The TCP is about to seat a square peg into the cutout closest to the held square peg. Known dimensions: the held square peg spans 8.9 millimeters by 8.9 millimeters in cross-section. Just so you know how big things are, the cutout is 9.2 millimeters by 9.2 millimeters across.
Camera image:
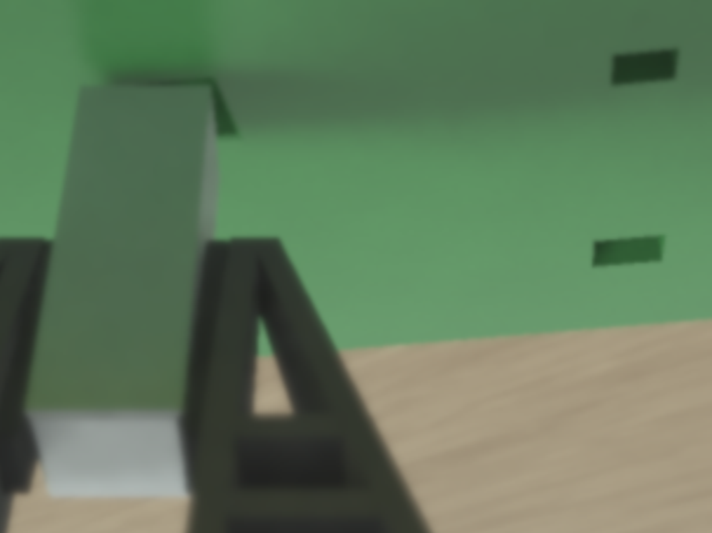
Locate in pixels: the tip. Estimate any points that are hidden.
(152,129)
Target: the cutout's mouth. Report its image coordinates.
(163,115)
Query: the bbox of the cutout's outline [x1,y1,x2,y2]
[83, 79, 238, 149]
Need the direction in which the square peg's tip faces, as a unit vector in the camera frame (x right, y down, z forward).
[0.00, -0.76, 0.65]
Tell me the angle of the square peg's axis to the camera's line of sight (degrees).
45
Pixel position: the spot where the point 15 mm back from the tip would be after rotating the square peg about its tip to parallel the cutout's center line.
(150,329)
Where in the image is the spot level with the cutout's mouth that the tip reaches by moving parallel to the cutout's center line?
(152,97)
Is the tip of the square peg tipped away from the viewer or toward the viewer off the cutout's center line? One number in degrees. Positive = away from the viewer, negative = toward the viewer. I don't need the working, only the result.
18
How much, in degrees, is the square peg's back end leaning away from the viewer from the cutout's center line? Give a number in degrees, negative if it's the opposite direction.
-18
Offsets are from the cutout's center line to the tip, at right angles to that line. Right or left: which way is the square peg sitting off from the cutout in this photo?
left
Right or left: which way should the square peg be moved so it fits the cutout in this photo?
right
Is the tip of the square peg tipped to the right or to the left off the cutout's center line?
right
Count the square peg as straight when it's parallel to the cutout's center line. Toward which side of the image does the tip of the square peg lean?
Right
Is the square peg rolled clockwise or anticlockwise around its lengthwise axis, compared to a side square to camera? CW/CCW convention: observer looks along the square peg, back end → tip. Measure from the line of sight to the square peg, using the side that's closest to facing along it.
anticlockwise
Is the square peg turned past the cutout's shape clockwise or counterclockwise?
clockwise
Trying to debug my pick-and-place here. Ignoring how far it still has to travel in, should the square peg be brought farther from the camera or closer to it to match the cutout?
Farther
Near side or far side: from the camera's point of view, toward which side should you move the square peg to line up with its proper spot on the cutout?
Far side
